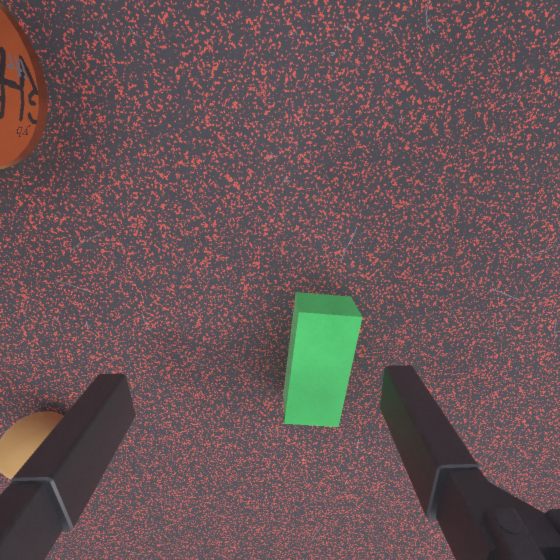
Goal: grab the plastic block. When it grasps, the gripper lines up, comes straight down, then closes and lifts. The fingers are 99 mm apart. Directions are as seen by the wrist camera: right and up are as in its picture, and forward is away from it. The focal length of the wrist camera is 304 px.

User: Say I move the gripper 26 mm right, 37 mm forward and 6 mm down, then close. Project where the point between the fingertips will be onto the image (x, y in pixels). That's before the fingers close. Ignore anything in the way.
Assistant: (312, 378)

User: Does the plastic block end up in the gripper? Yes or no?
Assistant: Yes

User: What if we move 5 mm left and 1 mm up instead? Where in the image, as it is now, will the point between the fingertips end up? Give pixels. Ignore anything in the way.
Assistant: (243, 390)

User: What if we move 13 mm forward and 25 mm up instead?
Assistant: (259, 323)

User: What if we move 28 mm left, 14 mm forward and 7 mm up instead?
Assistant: (194, 365)

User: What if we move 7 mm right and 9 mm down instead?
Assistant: (274, 414)

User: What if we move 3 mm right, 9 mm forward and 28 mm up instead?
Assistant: (264, 318)

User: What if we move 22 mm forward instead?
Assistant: (260, 374)

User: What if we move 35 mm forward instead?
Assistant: (262, 366)
